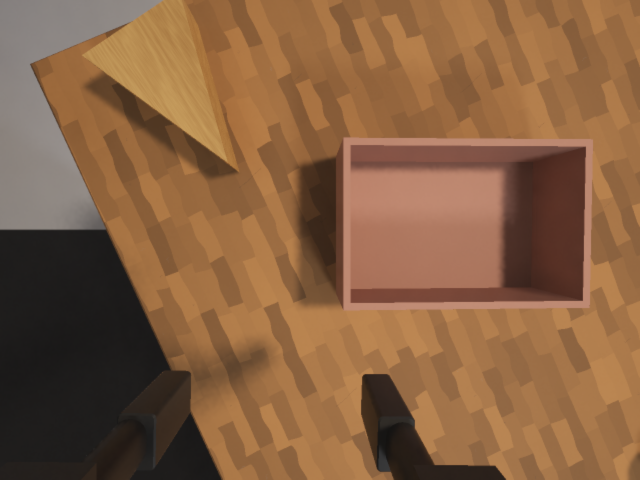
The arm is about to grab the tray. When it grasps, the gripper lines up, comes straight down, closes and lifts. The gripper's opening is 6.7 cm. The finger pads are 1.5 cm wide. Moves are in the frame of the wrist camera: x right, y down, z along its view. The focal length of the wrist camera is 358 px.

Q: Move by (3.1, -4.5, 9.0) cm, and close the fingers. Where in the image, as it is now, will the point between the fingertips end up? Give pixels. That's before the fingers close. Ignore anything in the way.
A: (341, 265)

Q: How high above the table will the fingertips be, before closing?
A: 1.7 cm

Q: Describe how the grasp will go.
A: It's held firmly, and lifts cleanly.

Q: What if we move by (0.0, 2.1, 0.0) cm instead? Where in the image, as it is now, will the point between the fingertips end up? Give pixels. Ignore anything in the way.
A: (277, 446)

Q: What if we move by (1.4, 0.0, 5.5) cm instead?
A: (314, 350)
